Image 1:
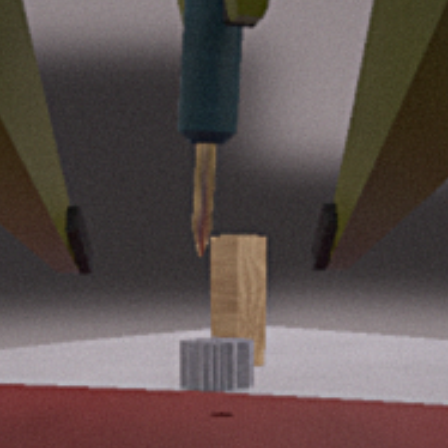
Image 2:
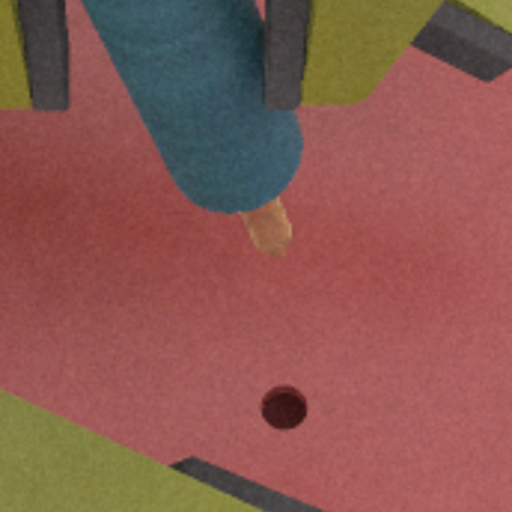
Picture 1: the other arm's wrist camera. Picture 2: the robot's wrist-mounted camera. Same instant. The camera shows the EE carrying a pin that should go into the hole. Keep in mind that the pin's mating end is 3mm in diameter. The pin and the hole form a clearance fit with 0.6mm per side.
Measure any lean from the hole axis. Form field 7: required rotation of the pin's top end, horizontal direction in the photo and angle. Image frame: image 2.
Right, 9°

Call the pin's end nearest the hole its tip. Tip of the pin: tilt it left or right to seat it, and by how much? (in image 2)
Left by 9°

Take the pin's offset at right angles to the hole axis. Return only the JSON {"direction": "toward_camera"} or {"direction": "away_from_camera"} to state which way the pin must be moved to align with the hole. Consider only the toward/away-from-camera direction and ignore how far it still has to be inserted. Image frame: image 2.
{"direction": "toward_camera"}

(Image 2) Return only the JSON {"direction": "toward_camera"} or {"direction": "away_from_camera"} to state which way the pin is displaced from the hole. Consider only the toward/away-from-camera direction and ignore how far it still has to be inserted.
{"direction": "away_from_camera"}
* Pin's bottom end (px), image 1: (200, 256)
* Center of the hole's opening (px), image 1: (221, 414)
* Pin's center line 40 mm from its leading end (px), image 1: (214, 9)
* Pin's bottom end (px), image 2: (281, 256)
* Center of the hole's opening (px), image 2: (284, 407)
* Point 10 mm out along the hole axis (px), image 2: (283, 369)
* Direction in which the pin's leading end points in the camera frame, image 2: [0.20, 0.21, 0.96]
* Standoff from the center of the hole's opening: 26 mm
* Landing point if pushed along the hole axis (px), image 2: (282, 370)
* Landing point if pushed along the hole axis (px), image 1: (201, 416)

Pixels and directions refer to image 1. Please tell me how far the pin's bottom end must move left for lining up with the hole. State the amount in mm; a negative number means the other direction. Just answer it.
-3

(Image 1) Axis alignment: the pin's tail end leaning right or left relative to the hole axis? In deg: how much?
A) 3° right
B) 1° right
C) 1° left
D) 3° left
A

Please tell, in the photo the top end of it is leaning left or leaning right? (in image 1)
right
